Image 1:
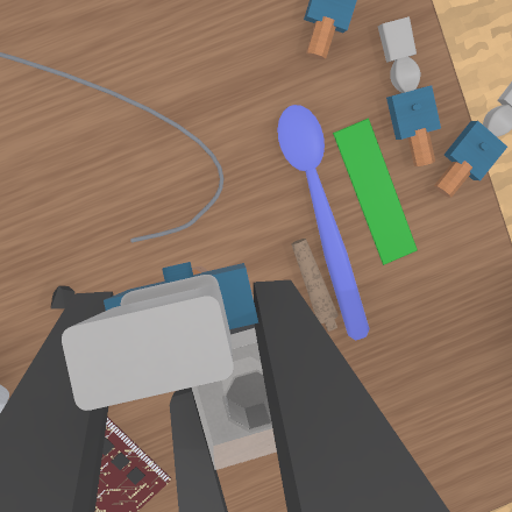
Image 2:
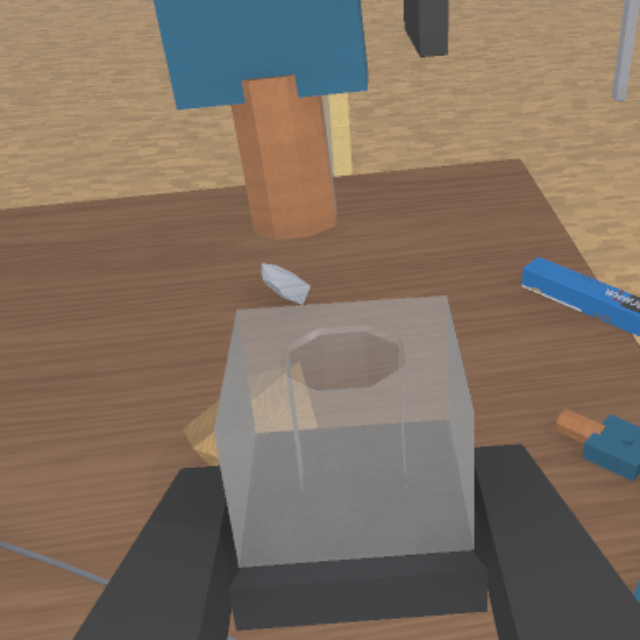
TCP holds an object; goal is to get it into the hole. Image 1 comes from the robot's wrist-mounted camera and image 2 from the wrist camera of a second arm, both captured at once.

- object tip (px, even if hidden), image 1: [196, 291]
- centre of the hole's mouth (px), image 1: [253, 401]
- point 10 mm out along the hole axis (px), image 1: [257, 412]
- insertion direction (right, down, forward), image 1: [-0.04, -0.01, 1.00]
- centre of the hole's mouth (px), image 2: [343, 355]
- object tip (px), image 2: [296, 224]
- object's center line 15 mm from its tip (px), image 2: [280, 123]
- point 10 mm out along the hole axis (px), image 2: [336, 282]
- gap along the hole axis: 5 mm
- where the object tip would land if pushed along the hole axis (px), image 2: [299, 253]
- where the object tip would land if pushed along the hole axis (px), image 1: [196, 289]
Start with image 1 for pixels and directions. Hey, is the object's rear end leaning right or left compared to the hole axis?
left
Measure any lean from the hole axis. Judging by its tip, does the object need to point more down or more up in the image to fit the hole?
up
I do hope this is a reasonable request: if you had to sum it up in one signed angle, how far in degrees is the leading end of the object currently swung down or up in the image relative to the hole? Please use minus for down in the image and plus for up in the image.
-2°
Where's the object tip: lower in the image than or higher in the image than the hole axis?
higher
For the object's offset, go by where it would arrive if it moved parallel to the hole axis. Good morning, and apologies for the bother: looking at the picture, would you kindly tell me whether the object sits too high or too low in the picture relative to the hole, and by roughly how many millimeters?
Too high, by 29 mm
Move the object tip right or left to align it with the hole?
right
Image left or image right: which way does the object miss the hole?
Image left
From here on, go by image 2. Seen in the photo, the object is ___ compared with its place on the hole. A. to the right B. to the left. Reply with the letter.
B
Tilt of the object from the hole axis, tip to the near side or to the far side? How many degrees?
3° to the near side
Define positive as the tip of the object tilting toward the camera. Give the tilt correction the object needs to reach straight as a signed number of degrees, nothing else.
-3
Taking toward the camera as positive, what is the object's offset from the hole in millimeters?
-32 mm
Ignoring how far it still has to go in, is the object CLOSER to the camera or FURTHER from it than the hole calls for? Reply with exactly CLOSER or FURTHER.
FURTHER
